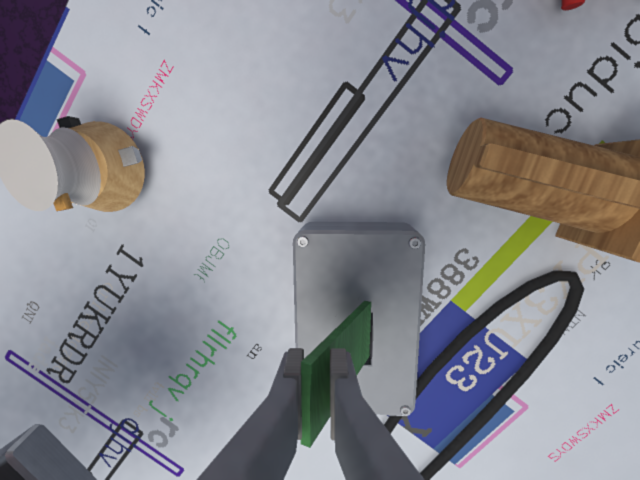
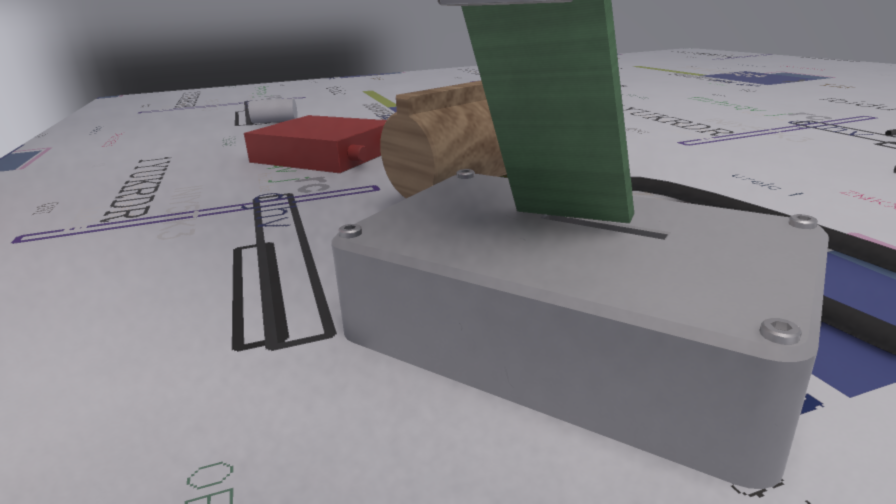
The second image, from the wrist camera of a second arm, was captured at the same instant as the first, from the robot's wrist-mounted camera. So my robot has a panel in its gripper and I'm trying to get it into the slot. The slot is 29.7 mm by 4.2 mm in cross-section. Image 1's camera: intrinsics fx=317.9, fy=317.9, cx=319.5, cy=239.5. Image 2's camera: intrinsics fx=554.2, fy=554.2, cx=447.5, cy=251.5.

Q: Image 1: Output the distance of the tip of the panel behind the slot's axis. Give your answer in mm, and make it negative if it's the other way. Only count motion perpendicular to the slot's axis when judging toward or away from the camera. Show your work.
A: Image 1: tip at (366, 328), slot at (368, 339)
Image 2: tip at (572, 213), slot at (602, 224)
Let g be the gap along the axis, d the offset away from image 1's camera, and s the offset to the right in image 1
s ≈ 0.0 mm
In image 1 it looks -5.4 mm out along the axis: 0.49 g + 0.87 d = -5.4
In image 2 it looks 2.4 mm out along the axis: 0.93 g - 0.07 d + 0.36 s = 2.4
Solving: g = 2.0 mm, d = -7.3 mm
Answer: -7.3

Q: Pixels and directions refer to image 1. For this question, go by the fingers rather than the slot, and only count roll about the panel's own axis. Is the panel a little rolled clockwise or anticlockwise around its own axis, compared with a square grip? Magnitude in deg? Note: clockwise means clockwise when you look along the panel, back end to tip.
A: Clockwise, 1°

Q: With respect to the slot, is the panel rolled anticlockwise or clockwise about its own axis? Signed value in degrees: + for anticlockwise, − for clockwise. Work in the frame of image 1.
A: 0

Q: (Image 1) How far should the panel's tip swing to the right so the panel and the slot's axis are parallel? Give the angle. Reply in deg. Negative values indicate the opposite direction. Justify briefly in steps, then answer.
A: Tip at (366, 328)
50 mm back along its center line: (326, 379)
If it were straight, that would be at (374, 396)
The difference has a component of 46.5 px to the left
At about 2.78 px/mm, that's 46.5 / 2.78 = 16.7 mm
Its back end leans asin(16.7 / 50) = 20° that way, so its tip points to the right
Answer: -20

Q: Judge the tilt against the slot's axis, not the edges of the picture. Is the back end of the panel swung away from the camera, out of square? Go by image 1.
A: No

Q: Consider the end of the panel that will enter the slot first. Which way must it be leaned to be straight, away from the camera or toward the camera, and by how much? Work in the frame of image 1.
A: Toward the camera, 7°
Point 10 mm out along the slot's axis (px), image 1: (369, 350)
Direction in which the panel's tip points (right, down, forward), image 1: [0.43, -0.12, 0.90]
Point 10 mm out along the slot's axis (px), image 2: (605, 185)
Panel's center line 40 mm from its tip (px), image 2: (542, 58)
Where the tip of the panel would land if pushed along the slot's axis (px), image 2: (572, 221)
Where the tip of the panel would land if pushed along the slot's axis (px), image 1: (366, 326)

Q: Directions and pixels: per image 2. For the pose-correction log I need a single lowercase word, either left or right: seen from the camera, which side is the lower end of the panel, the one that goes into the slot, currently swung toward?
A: right

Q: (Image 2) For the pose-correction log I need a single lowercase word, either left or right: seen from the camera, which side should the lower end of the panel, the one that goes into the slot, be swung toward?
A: left
